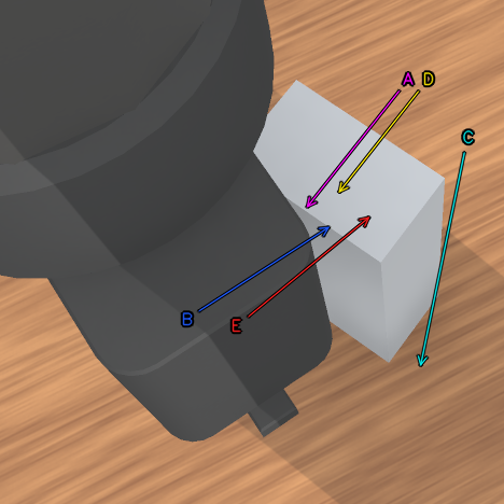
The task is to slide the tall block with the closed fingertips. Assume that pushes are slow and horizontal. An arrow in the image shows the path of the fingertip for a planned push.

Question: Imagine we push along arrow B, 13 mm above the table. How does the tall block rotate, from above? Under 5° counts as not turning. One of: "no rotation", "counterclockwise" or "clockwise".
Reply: clockwise
